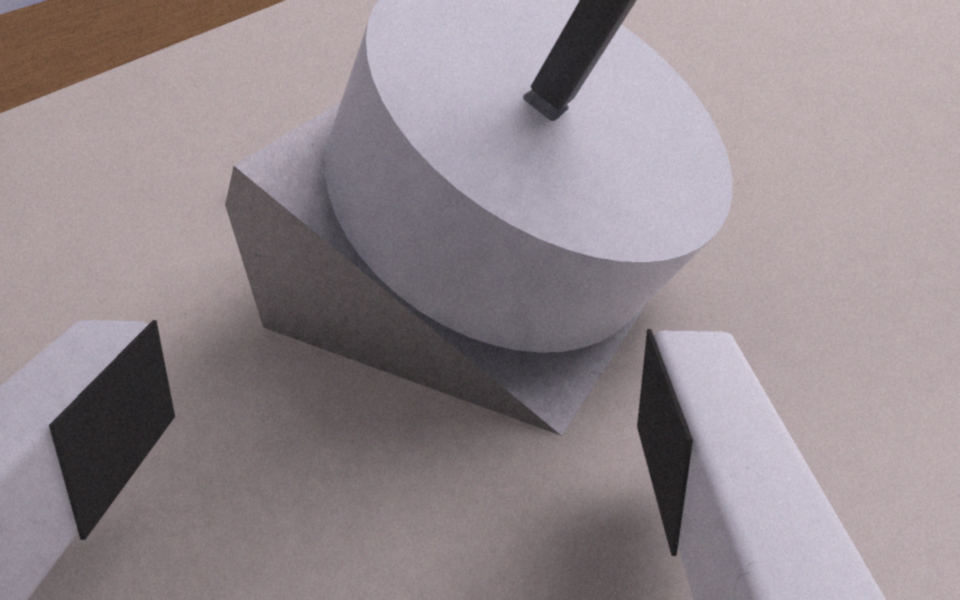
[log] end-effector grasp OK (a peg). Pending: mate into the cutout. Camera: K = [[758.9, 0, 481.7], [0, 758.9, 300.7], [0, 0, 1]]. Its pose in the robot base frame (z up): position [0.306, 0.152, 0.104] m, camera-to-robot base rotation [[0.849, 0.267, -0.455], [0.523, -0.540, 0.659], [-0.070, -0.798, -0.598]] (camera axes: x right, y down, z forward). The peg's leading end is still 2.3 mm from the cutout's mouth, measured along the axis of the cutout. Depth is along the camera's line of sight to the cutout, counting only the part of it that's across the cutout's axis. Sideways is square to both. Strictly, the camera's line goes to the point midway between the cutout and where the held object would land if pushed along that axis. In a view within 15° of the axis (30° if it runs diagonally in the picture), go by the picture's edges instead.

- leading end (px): [552, 92]
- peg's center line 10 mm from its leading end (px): [578, 50]
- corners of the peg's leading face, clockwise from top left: [528, 87], [545, 74], [575, 97], [559, 112]
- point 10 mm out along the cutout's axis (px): [571, 60]
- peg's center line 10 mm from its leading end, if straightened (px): [578, 50]
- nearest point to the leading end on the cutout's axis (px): [551, 92]
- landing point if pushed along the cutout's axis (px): [546, 102]
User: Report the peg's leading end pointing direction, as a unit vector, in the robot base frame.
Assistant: [-0.52, -0.01, -0.85]
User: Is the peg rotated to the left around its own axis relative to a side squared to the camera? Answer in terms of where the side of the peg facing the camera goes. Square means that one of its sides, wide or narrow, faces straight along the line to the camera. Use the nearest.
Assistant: yes
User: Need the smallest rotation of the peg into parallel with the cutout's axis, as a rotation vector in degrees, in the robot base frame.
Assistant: [0, 0, 0]
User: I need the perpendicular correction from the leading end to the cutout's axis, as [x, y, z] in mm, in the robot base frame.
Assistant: [0.0, -0.1, 0.0]
